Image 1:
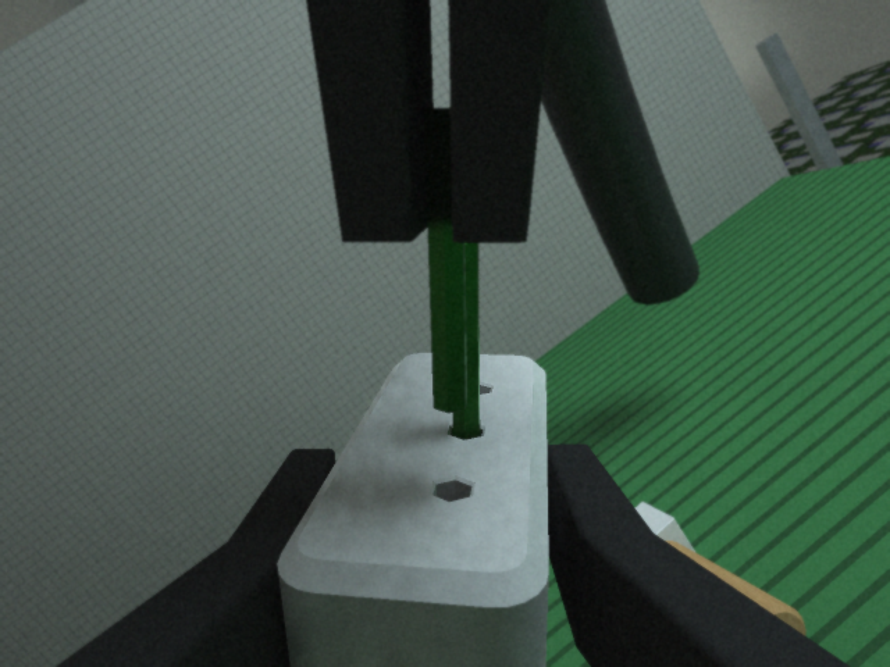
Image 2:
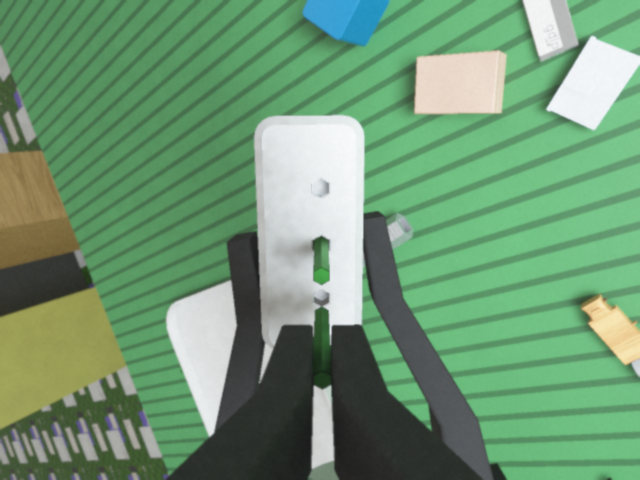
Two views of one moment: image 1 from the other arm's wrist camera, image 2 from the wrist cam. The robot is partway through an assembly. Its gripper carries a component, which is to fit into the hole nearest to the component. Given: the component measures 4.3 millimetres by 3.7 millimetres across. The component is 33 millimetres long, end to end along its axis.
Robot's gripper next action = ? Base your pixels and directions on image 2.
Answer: It's lined up and straight, so slide it straight in.
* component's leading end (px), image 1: [450, 406]
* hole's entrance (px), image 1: [452, 488]
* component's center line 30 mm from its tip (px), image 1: [444, 137]
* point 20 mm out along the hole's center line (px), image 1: [448, 331]
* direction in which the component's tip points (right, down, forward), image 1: [0.02, 0.95, 0.31]
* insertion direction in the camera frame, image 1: [0.02, 0.95, 0.31]
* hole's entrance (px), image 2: [321, 298]
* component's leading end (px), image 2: [321, 313]
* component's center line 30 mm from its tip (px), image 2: [322, 373]
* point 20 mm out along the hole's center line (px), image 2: [321, 328]
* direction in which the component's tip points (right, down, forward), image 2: [0.00, -0.23, 0.97]
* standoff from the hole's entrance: 11 mm
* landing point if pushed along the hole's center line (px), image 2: [321, 298]
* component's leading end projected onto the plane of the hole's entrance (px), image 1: [452, 488]
